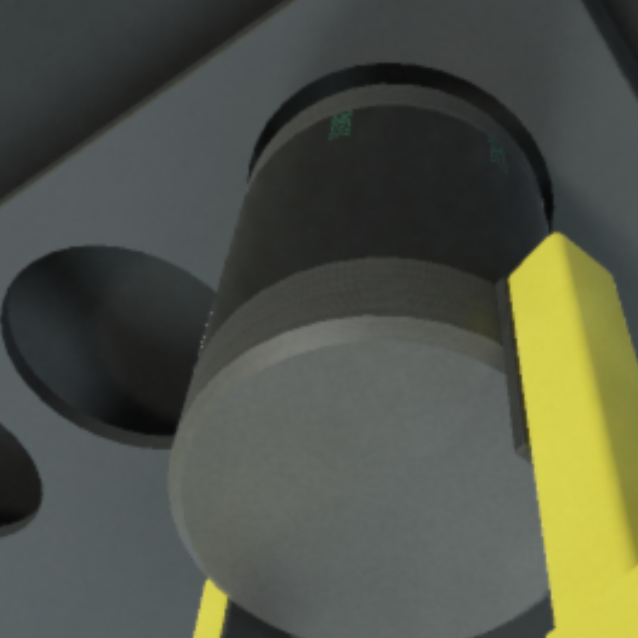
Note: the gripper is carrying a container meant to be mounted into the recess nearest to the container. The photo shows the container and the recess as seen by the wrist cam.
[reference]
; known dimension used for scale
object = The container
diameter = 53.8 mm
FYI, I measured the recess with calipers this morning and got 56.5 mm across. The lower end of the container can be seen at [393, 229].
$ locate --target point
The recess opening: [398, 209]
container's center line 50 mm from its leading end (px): [387, 382]
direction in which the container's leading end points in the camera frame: [0.03, -0.61, 0.80]
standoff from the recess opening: 6 mm
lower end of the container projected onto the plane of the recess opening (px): [397, 209]
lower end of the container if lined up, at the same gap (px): [394, 228]
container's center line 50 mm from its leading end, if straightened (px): [349, 418]
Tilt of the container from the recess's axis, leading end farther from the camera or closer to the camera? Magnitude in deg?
farther, 9°
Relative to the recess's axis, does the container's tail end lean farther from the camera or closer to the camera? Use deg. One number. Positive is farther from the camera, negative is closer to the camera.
-9
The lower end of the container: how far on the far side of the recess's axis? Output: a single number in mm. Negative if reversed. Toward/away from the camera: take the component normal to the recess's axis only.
0
